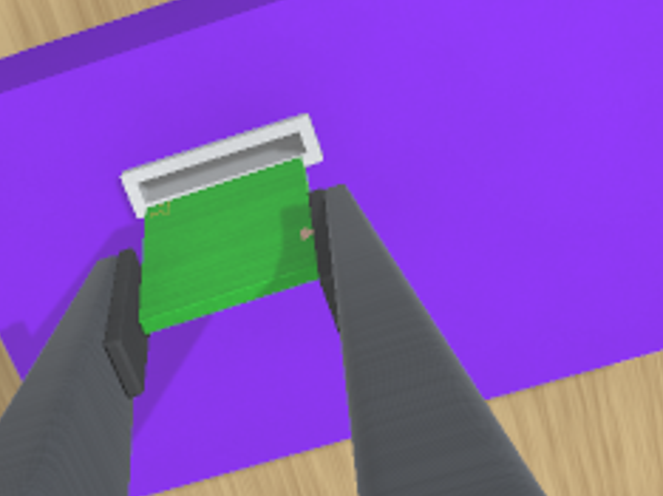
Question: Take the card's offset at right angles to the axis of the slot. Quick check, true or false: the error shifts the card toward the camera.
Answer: False
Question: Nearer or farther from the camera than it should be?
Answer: farther
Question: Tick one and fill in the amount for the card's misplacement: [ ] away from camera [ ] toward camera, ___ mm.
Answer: Away from camera, 0.9 mm
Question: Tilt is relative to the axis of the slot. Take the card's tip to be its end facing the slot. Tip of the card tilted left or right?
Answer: Left
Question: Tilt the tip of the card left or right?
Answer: Right
